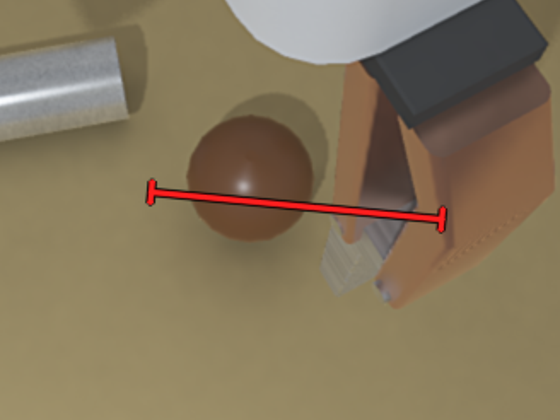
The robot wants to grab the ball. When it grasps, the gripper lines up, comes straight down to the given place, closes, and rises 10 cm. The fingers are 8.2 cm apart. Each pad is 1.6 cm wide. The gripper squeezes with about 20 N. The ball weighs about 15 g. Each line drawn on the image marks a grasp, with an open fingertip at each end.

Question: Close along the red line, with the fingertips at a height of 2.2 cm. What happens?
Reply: It's held firmly, and lifts cleanly.
